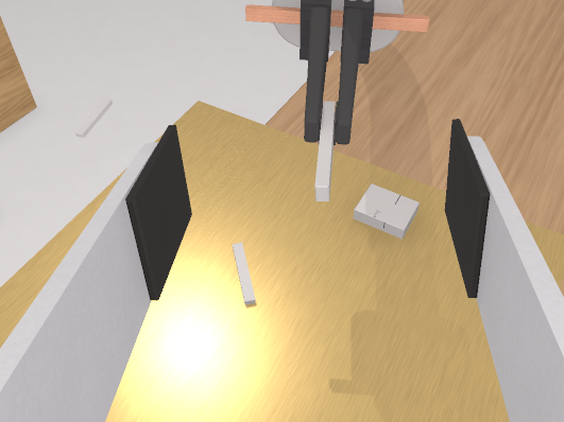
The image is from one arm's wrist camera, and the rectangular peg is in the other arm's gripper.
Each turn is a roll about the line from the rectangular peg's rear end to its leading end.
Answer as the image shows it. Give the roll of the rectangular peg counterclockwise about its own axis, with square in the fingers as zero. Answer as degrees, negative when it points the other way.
4.1
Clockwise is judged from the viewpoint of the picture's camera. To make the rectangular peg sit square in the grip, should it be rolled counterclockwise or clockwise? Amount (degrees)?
4.1° clockwise
